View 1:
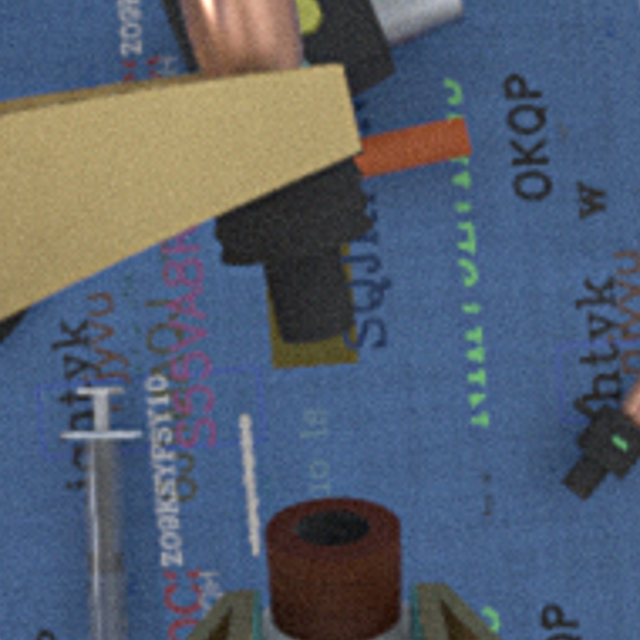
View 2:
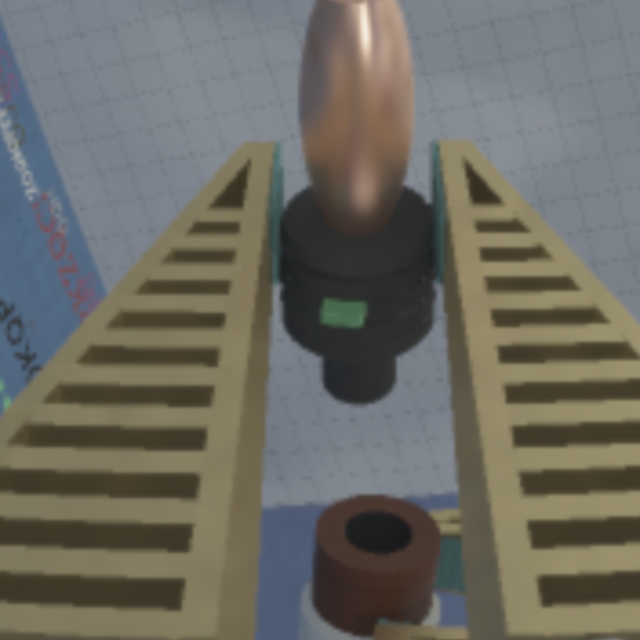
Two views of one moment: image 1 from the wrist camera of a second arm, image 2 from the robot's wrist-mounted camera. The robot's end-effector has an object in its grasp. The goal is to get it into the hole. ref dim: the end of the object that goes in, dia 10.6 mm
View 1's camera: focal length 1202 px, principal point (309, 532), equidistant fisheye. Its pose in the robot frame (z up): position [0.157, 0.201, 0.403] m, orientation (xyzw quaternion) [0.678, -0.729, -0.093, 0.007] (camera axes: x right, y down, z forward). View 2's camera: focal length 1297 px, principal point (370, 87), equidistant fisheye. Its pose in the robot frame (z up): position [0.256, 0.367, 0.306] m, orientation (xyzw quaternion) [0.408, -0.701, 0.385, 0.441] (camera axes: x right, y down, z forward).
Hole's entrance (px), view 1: (332, 527)
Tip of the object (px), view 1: (318, 331)
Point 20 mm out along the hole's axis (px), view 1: (327, 397)
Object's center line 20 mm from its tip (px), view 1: (284, 190)
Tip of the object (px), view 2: (358, 381)
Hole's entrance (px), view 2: (378, 532)
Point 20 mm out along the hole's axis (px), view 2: (389, 427)
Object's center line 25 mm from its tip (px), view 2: (357, 241)
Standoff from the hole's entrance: 27.8 mm
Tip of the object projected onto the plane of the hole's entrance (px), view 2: (346, 530)
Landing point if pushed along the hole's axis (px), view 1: (326, 512)
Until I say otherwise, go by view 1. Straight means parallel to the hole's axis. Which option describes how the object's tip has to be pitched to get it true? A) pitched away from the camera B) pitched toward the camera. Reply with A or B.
A
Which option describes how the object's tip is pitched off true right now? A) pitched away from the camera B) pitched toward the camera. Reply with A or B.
B
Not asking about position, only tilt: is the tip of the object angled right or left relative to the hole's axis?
Right
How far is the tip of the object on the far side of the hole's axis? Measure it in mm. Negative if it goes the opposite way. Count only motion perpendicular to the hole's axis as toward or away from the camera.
+5.0
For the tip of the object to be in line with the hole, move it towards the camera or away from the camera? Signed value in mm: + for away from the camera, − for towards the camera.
-5.0
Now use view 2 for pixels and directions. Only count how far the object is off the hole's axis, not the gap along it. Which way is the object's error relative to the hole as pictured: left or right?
Left
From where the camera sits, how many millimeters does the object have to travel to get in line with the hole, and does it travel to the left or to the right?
5.0 mm, to the right
